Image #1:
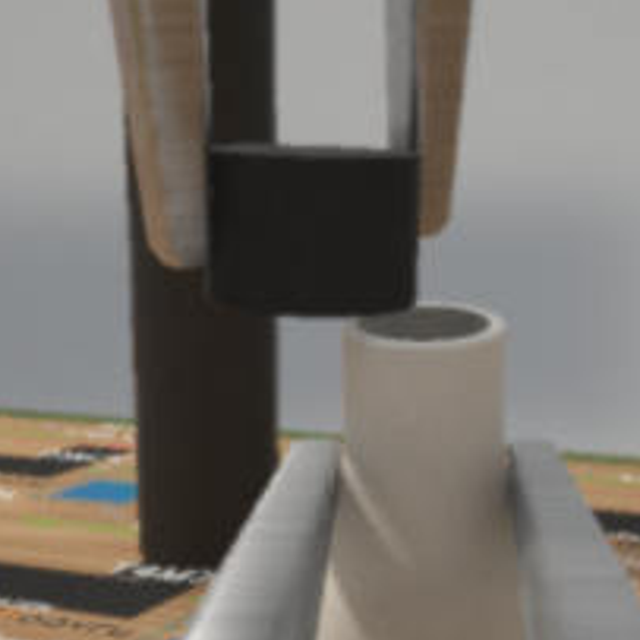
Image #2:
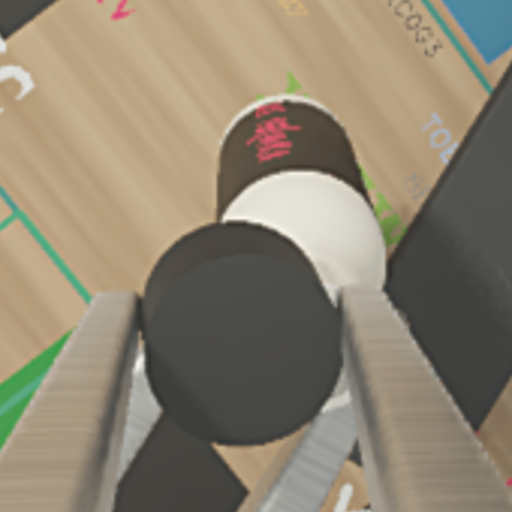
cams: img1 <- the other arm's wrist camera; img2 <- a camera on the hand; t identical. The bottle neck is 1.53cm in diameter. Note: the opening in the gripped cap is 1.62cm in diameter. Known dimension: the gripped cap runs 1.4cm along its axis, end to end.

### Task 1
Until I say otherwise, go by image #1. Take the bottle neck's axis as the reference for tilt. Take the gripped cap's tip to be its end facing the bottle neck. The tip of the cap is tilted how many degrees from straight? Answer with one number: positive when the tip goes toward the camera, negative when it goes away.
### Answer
+6°
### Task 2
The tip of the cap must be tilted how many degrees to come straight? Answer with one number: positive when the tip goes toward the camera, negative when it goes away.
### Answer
-6°
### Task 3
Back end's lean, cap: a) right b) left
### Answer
a
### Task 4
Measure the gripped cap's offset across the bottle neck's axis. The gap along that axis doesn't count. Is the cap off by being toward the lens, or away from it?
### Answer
Away from the lens, 1.0 mm.
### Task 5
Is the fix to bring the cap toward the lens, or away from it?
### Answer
Toward the lens, 1.0 mm.
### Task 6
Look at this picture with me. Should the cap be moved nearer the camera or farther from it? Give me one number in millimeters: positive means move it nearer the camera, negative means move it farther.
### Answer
+1.0 mm
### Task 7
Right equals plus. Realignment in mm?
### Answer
10.3 mm
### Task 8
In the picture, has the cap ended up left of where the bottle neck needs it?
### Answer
Yes
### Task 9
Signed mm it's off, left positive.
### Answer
10.3 mm
